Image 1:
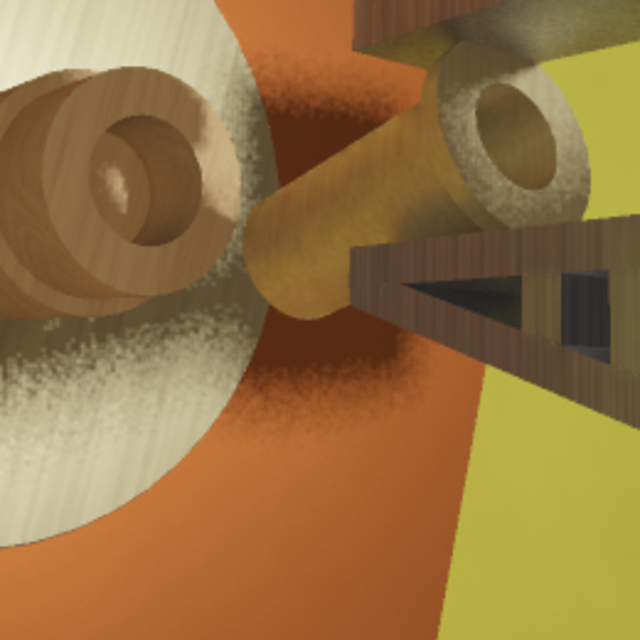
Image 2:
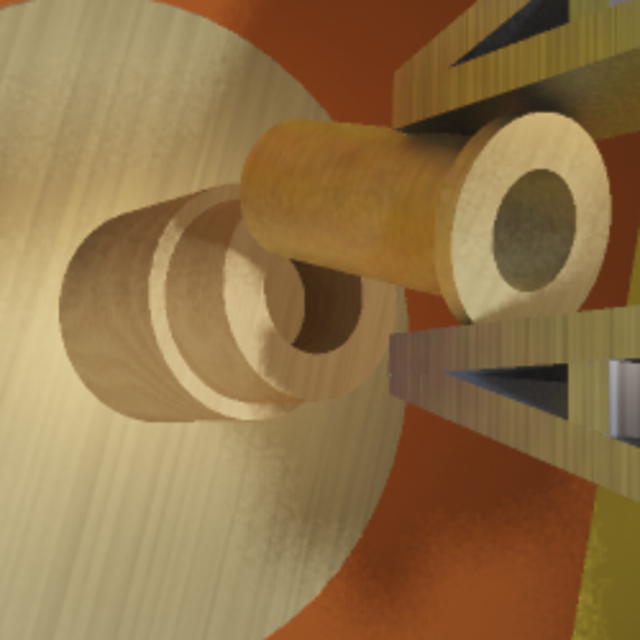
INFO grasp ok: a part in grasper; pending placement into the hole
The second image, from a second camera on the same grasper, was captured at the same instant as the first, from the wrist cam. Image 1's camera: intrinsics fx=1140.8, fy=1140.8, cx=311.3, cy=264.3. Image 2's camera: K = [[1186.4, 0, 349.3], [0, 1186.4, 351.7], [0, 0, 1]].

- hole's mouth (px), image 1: [147, 180]
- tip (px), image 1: [296, 256]
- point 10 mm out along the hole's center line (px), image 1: [200, 169]
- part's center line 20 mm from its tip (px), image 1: [424, 186]
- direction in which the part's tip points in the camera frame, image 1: [-0.60, 0.32, 0.73]
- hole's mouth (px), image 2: [314, 291]
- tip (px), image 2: [297, 188]
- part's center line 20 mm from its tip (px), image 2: [435, 213]
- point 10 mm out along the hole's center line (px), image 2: [373, 282]
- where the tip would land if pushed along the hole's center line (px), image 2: [232, 206]
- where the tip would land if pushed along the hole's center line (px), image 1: [232, 262]

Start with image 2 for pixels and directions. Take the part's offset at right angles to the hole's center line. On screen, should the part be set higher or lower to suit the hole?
lower

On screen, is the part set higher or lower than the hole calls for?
higher

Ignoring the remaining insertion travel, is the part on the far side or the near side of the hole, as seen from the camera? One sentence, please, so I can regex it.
It is on the near side.

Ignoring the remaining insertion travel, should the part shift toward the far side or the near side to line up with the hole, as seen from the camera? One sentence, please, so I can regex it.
It should shift toward the far side.

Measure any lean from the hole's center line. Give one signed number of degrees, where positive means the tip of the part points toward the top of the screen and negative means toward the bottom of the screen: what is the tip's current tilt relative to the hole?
15

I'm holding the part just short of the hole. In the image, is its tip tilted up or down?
Up
